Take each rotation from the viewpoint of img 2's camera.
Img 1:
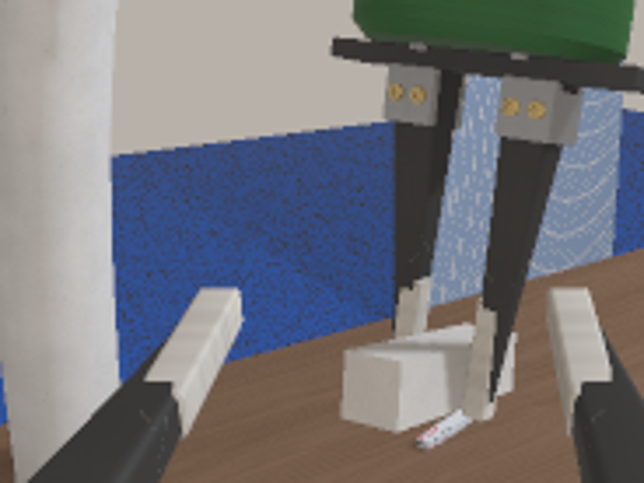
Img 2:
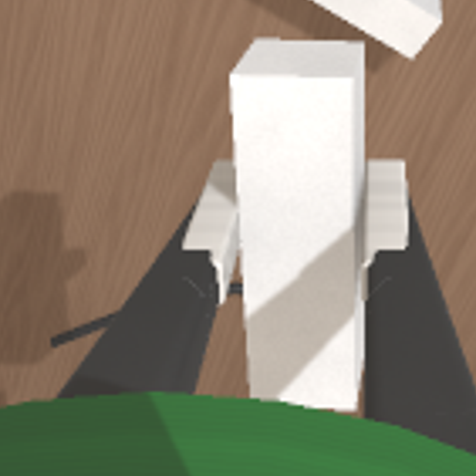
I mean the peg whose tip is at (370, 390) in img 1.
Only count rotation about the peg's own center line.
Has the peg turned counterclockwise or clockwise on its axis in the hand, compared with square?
clockwise
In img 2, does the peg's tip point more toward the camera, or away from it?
away
